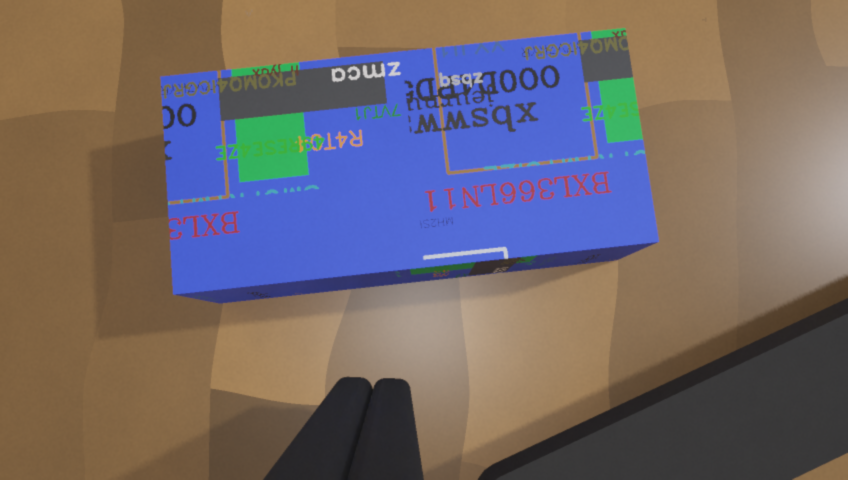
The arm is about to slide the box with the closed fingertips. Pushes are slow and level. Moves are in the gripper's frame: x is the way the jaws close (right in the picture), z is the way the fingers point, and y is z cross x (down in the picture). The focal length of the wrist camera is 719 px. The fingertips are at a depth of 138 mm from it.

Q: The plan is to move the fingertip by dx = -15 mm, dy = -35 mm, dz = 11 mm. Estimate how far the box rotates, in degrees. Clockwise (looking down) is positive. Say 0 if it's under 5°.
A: 20
